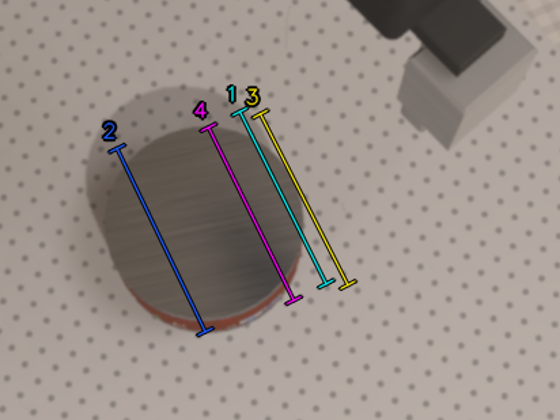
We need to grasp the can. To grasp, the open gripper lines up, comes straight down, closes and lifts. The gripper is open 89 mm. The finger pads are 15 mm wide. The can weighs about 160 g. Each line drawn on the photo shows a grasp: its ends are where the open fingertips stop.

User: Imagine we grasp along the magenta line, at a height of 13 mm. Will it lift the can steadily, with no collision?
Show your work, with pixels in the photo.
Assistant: Open fingertips: (208, 127) and (293, 300)
Way in: clear.
The fingers overlap it by 22 mm from their tips.
Width at the pads: 79 mm
Once gripped, the pads press on it about 10° from head-on.
Weight: about 160 g
Center of mass: (206, 231), 22 mm horizontally from the middle of where it's gripped
The pads can hold that.
Answer: Yes.
